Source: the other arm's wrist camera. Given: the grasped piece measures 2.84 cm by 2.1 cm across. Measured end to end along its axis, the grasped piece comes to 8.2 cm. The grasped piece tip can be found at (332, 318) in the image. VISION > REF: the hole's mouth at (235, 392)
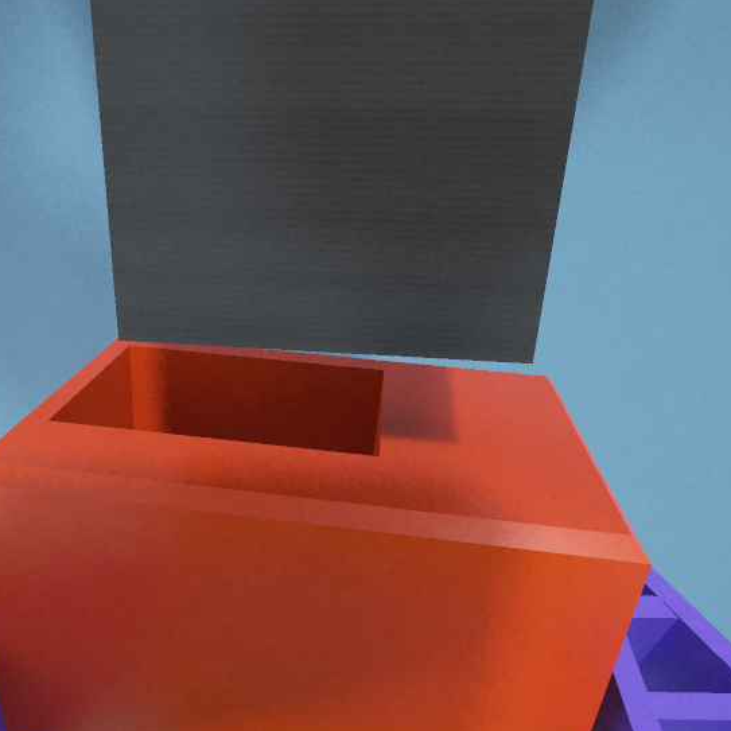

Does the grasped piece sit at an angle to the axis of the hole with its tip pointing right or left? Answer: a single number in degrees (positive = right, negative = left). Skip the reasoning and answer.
+2.1

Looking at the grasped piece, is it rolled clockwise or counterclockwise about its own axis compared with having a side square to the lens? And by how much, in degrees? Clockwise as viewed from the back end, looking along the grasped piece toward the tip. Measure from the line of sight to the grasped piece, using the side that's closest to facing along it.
clockwise, 4.7 degrees

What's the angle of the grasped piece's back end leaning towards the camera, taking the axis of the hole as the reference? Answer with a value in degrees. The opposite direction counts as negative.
-3.6

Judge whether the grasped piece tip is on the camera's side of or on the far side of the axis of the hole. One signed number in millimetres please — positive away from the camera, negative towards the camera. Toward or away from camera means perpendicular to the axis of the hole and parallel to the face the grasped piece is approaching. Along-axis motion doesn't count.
-9

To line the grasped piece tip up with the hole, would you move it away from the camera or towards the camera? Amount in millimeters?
away, 9 mm

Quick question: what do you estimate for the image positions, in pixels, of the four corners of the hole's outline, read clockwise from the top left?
(47, 420), (129, 345), (383, 370), (379, 456)

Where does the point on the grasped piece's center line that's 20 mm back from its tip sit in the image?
(344, 30)

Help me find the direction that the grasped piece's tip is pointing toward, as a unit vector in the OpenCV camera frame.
[-0.02, 0.91, 0.42]

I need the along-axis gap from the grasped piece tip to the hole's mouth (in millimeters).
10 mm

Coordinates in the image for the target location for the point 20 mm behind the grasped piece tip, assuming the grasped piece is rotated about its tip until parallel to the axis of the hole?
(356, 29)

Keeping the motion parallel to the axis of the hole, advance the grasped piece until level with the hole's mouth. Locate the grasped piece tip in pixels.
(322, 433)

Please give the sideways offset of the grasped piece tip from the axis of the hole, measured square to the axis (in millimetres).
12 mm

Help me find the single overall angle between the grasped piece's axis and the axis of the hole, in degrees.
4.1 degrees
